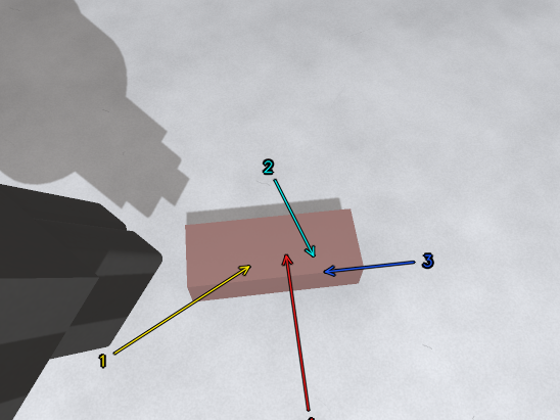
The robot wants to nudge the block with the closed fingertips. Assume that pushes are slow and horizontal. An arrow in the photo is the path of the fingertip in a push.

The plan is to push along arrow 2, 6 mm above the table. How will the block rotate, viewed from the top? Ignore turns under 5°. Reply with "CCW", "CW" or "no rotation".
CW
